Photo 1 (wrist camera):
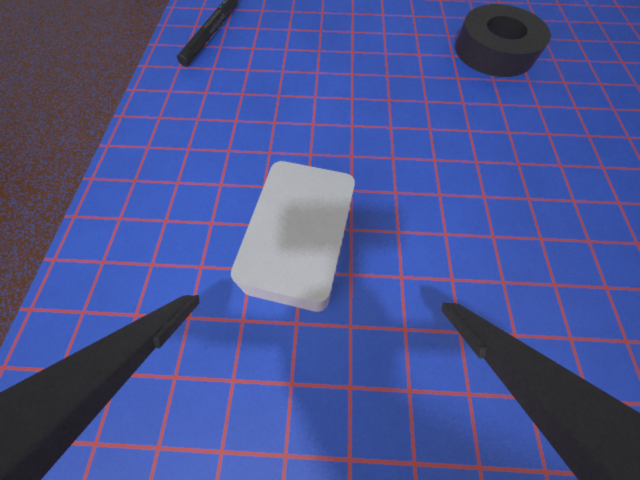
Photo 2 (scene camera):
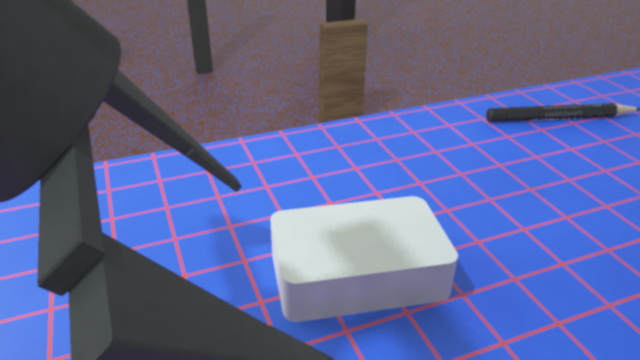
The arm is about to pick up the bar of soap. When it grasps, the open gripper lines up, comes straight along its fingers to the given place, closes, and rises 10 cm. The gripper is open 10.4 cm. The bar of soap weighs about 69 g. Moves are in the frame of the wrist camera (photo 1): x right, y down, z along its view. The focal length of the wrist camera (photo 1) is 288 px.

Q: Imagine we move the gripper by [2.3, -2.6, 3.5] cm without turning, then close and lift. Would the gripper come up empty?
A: Yes.

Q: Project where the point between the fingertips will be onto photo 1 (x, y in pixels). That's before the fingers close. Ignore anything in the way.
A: [361, 241]

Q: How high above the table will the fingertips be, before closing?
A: 1.3 cm

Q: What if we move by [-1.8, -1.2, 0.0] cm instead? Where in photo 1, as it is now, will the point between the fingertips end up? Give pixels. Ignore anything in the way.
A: [278, 275]

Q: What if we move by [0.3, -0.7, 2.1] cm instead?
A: [326, 280]
